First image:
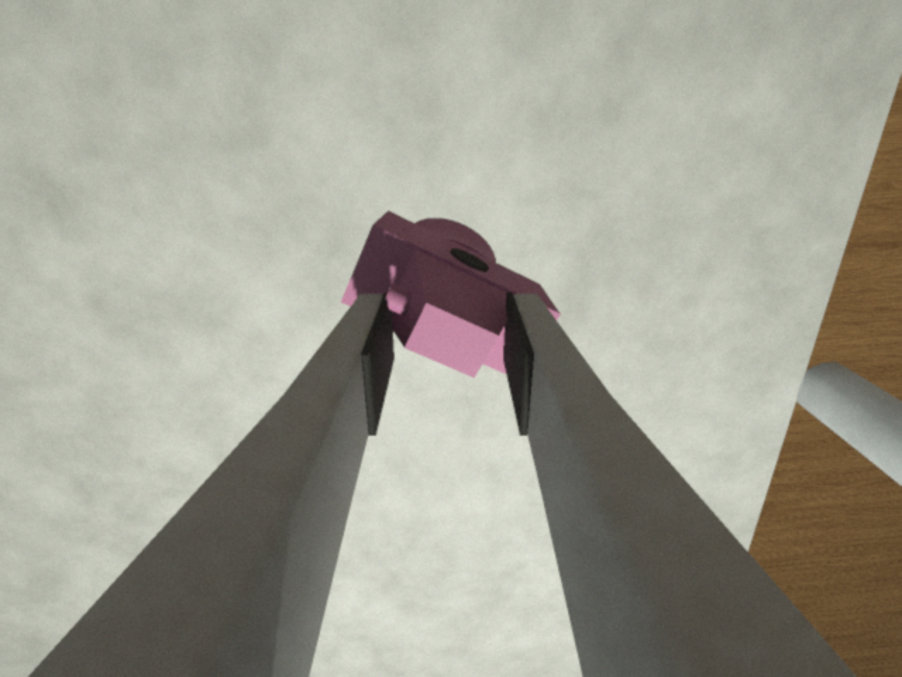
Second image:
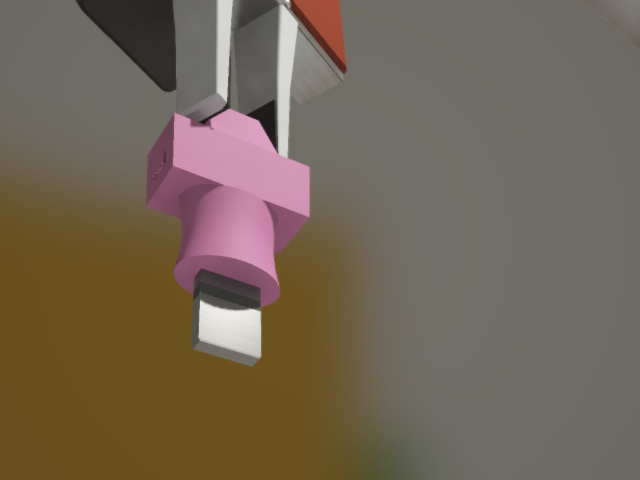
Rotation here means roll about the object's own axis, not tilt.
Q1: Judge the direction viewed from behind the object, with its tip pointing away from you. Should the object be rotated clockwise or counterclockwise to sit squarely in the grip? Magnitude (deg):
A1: Counterclockwise, 26°
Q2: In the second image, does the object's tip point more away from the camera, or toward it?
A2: Toward
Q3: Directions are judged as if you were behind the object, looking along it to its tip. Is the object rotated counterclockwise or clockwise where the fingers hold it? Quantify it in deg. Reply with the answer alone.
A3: Clockwise, 26°
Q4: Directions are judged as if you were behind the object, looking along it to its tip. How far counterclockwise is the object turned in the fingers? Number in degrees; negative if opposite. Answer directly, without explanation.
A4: -26
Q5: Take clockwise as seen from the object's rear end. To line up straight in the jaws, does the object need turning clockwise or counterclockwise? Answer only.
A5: Counterclockwise
